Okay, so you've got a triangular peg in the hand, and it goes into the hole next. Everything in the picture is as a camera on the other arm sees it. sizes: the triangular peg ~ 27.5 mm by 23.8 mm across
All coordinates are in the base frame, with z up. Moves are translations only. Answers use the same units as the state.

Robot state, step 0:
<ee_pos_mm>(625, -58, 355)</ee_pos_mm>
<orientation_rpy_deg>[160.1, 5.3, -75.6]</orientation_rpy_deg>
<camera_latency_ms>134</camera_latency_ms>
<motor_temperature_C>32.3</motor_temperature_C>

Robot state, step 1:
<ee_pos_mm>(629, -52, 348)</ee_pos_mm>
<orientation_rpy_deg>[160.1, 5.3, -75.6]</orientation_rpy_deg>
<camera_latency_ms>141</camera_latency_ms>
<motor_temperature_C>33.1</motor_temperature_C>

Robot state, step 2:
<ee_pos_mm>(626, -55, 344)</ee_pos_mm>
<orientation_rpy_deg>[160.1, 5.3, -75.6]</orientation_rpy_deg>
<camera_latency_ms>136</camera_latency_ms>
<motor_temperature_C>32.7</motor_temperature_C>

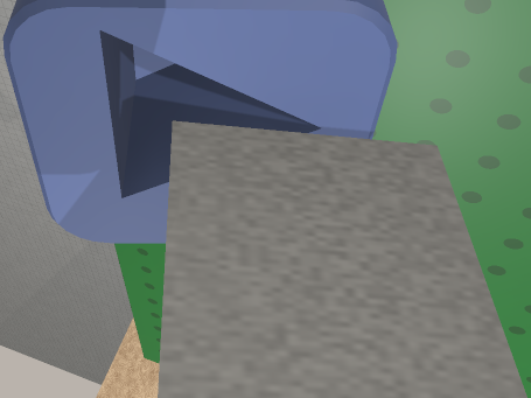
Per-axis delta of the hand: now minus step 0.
(1, 3, -11)
